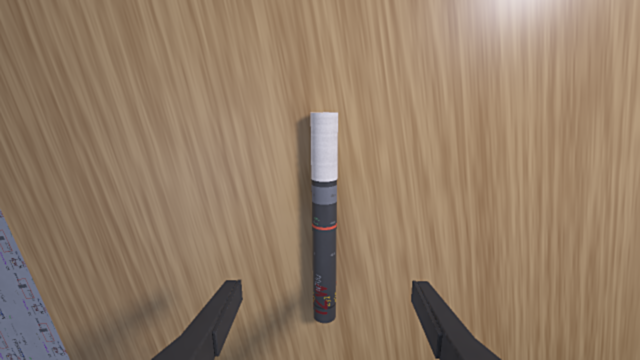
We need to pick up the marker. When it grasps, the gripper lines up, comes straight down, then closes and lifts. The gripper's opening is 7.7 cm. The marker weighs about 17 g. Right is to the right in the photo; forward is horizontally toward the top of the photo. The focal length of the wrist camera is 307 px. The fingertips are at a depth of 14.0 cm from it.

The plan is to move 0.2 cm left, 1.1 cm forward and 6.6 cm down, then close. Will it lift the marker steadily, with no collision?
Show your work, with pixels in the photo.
Open fingertips: (265, 215) and (382, 215)
Their height above the table: 0.5 cm
Way in: clear.
The fingers overlap it by 1.1 cm from their tips.
Width at the pads: 1.5 cm
Once gripped, the pads press on it head-on.
Weight: about 17 g
Center of mass: (324, 222), 0.4 cm horizontally from the middle of where it's gripped
The pads can hold that.
Answer: Yes

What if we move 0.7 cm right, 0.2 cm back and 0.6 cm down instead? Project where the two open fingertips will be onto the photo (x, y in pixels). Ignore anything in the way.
(260, 286) and (423, 287)

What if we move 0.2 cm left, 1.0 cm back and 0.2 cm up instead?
(238, 310) and (406, 312)
